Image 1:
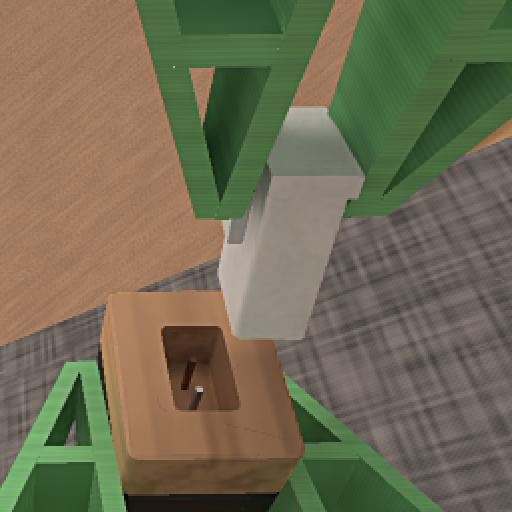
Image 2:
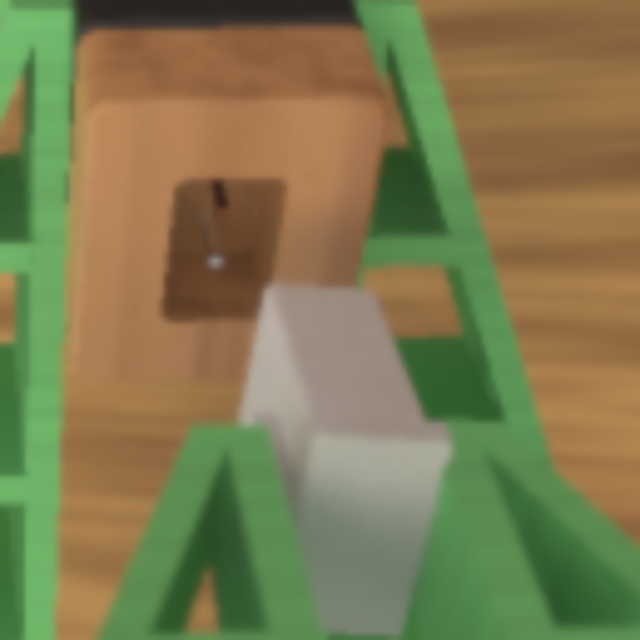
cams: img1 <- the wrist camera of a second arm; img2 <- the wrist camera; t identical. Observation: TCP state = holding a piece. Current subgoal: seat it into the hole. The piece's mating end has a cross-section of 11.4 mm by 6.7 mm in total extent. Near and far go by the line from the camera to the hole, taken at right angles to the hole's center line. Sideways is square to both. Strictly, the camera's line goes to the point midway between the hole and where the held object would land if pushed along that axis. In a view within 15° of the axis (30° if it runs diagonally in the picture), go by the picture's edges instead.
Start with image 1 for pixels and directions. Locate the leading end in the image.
(257, 305)
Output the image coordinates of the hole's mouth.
(199, 366)
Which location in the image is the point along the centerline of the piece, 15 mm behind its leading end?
(292, 170)
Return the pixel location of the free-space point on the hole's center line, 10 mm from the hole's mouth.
(219, 308)
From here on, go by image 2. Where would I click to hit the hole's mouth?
(222, 252)
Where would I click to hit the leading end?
(303, 365)
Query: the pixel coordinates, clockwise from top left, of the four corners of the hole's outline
(175, 179), (289, 178), (266, 320), (159, 321)
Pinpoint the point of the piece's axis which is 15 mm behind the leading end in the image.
(349, 507)
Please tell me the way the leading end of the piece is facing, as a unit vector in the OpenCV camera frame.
[0.00, -0.55, 0.84]
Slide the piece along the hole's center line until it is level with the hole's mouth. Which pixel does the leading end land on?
(277, 254)
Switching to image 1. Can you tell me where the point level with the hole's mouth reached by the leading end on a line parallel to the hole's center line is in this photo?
(232, 368)
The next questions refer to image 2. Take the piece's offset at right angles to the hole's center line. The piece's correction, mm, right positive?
-3.4 mm
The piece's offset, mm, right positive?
3.4 mm
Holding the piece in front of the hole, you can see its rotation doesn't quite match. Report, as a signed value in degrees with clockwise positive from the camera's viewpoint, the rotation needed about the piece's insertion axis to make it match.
-4.8 degrees
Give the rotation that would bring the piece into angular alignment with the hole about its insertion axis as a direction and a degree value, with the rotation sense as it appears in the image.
anticlockwise 4.8 deg
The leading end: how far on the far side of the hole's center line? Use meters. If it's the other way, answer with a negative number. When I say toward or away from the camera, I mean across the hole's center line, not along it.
+0.0012
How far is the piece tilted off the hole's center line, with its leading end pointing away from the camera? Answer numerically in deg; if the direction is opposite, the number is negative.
+11.2
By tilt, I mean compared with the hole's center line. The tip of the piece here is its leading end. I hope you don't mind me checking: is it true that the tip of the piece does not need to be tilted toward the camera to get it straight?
No
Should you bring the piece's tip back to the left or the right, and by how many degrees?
The right, 2.3°
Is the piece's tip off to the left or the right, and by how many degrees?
The left, 2.3°
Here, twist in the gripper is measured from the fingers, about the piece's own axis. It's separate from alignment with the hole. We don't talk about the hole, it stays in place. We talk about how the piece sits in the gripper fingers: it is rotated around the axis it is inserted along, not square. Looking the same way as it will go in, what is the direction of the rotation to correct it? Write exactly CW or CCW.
CCW
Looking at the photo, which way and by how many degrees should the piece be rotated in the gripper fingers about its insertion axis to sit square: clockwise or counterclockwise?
counterclockwise, 4.9°
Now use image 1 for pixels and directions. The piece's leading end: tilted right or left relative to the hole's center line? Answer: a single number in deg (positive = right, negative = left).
+5.7
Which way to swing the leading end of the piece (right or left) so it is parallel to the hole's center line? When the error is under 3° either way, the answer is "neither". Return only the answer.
left
